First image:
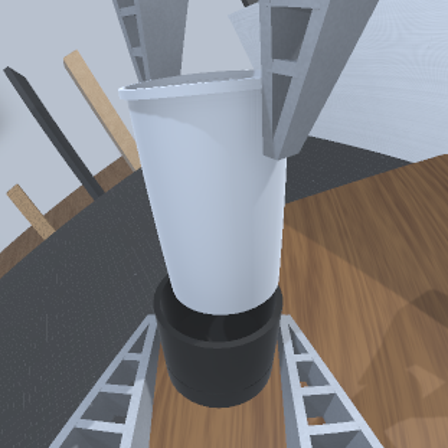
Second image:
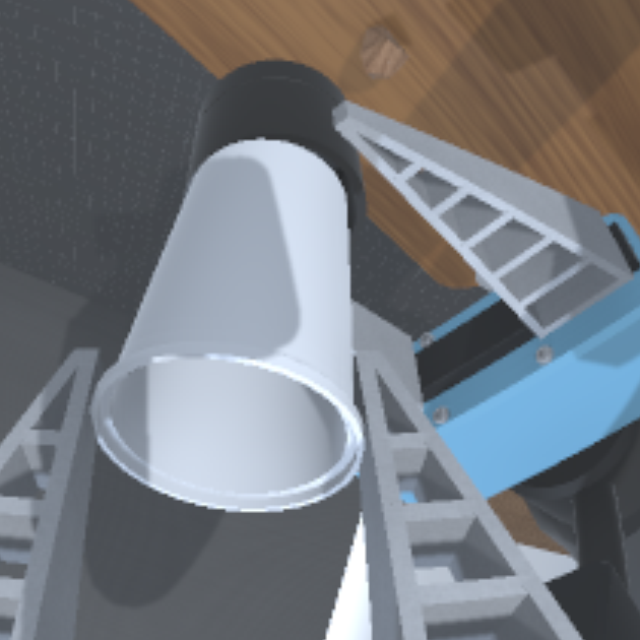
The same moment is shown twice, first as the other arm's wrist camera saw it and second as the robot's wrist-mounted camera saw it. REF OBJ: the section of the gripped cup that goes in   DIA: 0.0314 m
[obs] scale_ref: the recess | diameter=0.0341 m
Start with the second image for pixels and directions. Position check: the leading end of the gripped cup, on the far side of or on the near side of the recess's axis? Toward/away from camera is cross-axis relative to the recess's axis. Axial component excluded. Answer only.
near side
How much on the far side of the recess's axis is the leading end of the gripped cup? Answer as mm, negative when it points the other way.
-4.3
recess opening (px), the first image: (218, 296)
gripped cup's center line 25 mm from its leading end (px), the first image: (217, 199)
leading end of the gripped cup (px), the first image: (225, 277)
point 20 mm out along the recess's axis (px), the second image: (274, 278)
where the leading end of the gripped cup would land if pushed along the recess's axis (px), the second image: (267, 195)
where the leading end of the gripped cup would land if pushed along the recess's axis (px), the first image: (225, 286)
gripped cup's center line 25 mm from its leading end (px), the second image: (252, 294)
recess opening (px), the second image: (274, 212)
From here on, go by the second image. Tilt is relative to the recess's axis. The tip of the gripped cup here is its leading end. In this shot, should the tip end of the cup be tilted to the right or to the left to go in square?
It should be tilted to the left.
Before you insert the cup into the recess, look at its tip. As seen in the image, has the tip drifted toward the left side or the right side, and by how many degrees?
The right side, 5 degrees
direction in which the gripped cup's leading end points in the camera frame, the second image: [0.13, -0.61, 0.78]
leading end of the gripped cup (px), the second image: (267, 206)
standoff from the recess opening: 3.7 mm
